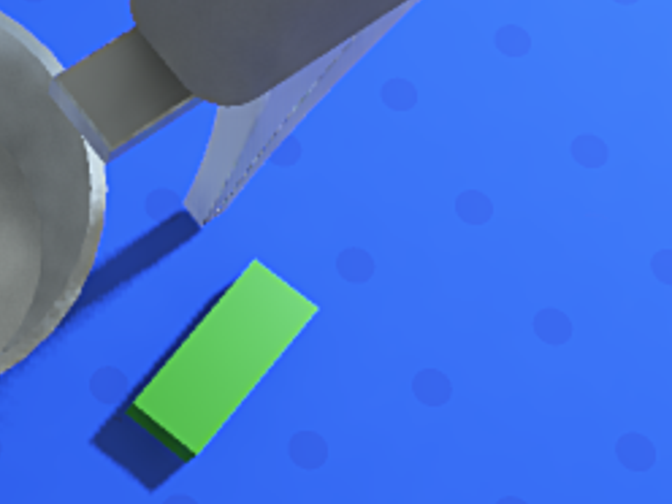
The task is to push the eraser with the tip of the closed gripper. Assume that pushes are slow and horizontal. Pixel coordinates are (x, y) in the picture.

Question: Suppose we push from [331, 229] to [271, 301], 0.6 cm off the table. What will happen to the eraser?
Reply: It slides along with almost no turn.
